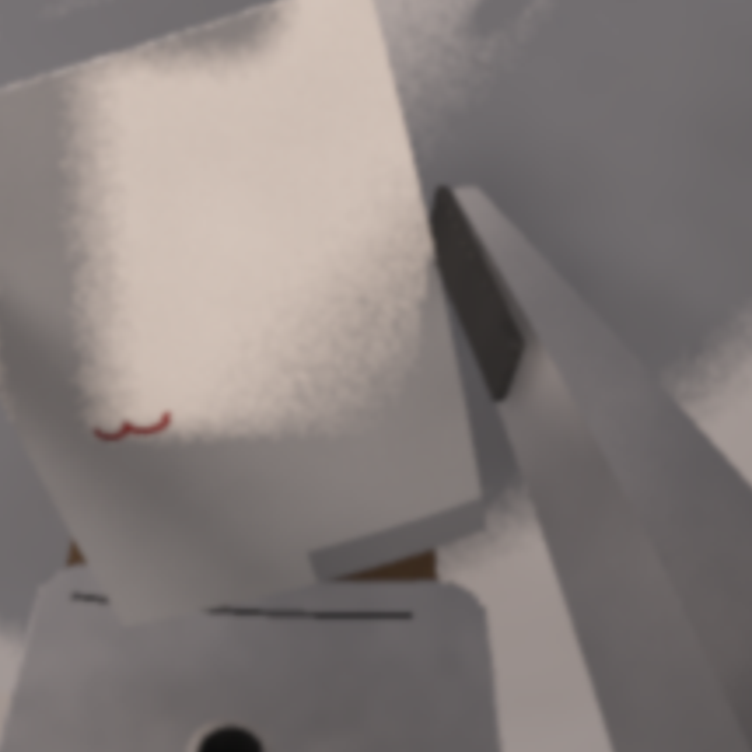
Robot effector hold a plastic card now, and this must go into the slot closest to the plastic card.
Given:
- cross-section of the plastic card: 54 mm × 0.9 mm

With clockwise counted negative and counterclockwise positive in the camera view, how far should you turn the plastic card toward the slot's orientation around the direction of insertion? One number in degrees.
-9°
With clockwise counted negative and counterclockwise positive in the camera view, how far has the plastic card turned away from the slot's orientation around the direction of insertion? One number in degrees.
+9°
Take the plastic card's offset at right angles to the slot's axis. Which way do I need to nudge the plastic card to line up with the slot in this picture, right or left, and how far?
Left, 8 mm
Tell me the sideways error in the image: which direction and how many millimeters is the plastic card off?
Right, 8 mm
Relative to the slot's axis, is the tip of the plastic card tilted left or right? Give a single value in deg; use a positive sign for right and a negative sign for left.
20
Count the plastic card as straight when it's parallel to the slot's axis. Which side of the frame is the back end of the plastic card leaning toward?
Left
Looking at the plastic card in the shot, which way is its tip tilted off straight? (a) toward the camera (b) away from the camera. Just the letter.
a
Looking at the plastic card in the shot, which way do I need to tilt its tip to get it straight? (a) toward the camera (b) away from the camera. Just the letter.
b
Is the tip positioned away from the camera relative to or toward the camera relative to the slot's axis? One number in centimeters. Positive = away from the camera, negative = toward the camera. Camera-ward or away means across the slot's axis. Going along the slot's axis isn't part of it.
-0.3
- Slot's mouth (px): (242,611)
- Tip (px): (304,584)
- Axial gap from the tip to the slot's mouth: 1.6 cm
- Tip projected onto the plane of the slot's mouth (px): (291,634)
